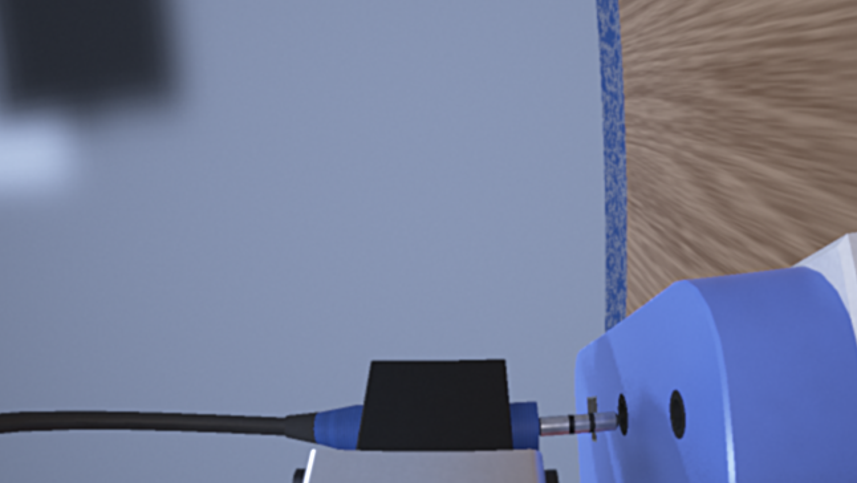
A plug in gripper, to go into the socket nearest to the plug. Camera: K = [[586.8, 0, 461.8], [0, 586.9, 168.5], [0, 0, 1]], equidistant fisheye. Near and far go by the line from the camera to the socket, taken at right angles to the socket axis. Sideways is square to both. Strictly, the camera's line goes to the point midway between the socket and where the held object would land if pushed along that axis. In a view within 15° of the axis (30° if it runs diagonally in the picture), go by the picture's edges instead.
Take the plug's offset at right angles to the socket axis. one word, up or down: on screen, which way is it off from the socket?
down
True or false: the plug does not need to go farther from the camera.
True
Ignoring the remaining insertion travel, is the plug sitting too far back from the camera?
Yes.
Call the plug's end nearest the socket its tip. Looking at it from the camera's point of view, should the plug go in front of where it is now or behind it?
front
